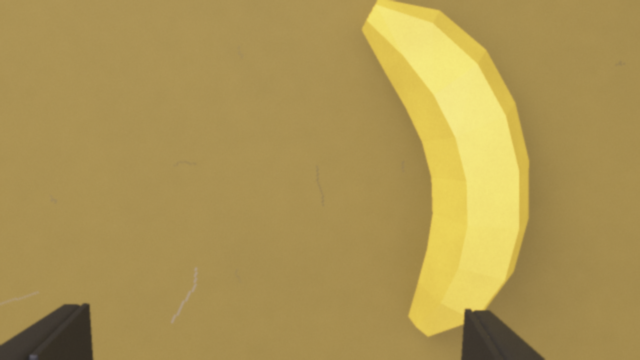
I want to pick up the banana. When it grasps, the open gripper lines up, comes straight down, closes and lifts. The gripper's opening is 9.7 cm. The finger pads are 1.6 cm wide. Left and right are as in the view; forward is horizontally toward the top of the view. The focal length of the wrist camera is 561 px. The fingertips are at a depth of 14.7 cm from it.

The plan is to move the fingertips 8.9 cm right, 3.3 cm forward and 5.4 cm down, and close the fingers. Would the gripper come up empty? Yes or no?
No
